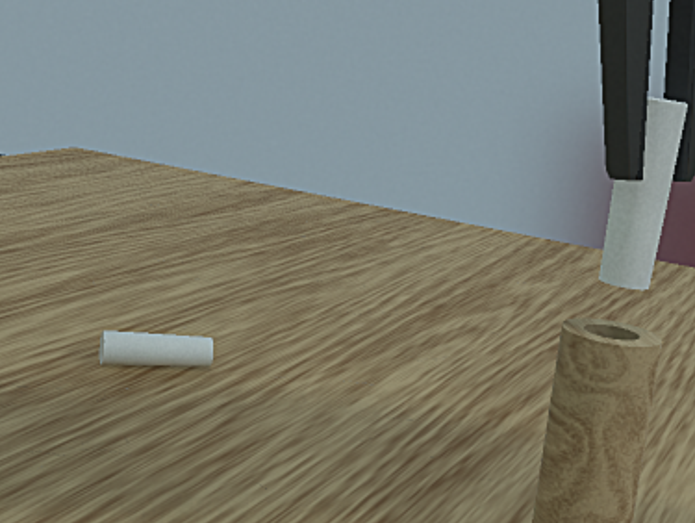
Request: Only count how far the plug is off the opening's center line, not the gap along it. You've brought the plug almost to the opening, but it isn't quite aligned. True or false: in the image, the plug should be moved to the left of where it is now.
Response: True

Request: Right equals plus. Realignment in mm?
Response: -0.9 mm

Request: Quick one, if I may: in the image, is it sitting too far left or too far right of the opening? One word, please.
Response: right

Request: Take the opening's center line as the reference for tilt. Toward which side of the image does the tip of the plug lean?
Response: Left

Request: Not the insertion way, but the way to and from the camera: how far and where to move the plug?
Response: 3.4 mm farther from the camera

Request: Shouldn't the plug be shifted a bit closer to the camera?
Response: No
